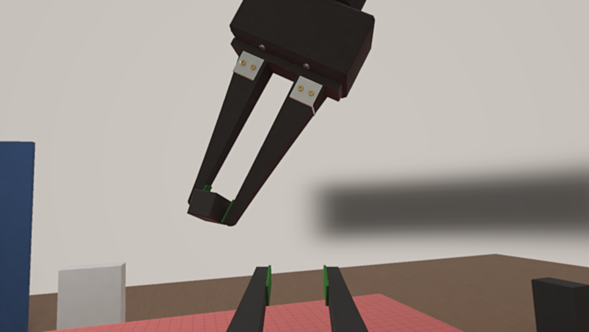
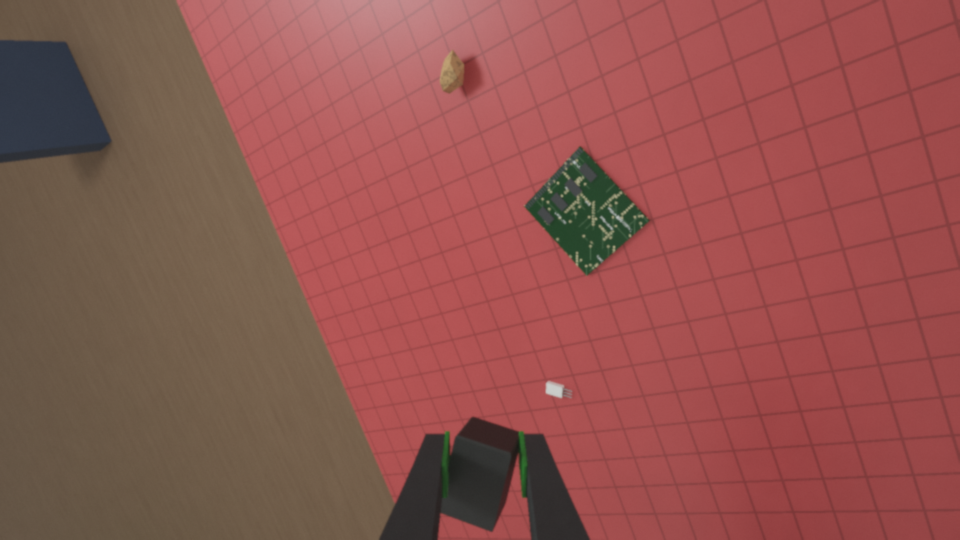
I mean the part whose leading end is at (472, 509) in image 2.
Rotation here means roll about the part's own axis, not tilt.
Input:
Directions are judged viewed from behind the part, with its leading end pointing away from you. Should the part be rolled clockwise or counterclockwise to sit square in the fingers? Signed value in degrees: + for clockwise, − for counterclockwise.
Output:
-15
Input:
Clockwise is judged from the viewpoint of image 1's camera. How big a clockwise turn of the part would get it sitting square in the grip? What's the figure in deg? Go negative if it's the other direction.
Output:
15
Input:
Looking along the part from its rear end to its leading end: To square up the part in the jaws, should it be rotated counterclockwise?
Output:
Yes
